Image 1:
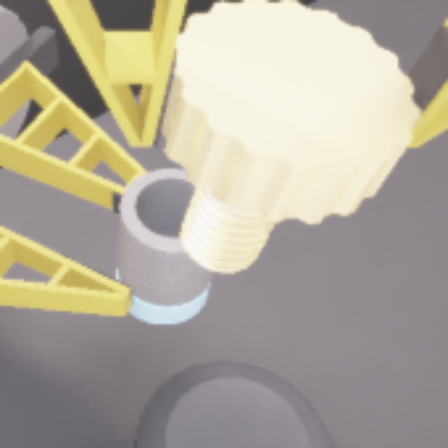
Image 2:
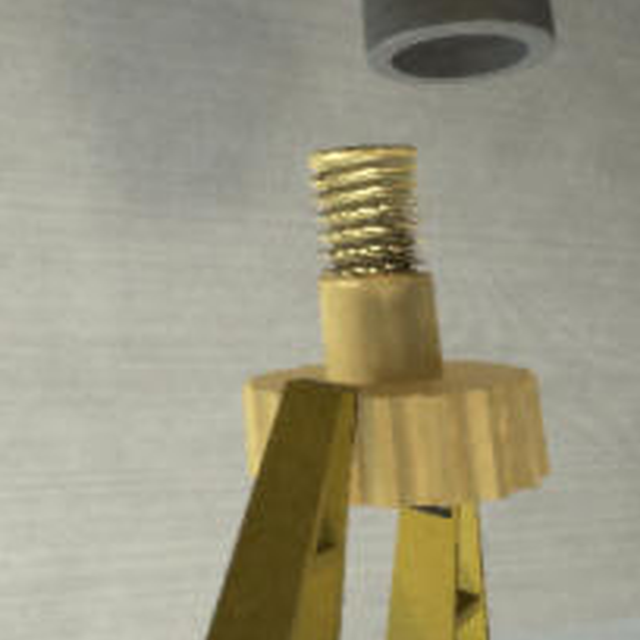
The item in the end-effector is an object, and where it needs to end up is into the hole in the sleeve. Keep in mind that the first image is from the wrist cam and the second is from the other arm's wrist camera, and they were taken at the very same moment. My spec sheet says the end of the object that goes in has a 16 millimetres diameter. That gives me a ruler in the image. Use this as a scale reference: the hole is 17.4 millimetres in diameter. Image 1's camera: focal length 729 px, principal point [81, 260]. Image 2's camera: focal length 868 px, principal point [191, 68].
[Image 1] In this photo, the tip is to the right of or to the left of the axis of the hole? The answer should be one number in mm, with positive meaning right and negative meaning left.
10.5

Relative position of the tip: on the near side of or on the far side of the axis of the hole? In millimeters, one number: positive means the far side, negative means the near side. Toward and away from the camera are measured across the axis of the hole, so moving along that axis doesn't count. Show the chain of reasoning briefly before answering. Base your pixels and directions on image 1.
Image 1: tip at [219, 241], hole at [174, 207]
Image 2: tip at [362, 151], hole at [458, 57]
Let g be the gap along the axis, d the offset away from image 1's camera, and s the offset to the right in image 1
s ≈ 10.5 mm
In image 1 it looks -5.4 mm out along the axis: 0.65 g + 0.76 d - 0.04 s = -5.4
In image 2 it looks 12.1 mm out along the axis: 0.95 g + 0.32 s = 12.1
Solving: g = 9.2 mm, d = -14.4 mm
Answer: -14.4

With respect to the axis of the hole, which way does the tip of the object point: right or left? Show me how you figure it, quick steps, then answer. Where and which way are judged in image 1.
Tip at [219, 241]
30 mm back along its center line: [268, 133]
If it were straight, that would be at [247, 132]
The difference has a component of 21.7 px right
At about 6.19 px/mm, that's 21.7 / 6.19 = 3.5 mm
Its back end leans asin(3.5 / 30) = 7° that way, so its tip points left
Answer: left
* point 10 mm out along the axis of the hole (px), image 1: [179, 177]
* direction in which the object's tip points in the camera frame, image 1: [-0.12, 0.57, 0.81]
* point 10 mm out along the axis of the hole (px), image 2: [466, 131]
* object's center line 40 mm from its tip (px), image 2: [392, 450]
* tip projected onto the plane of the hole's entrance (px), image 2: [358, 90]
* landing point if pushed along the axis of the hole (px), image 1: [212, 268]

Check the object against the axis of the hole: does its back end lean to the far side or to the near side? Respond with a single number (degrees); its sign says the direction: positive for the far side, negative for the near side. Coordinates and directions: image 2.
7
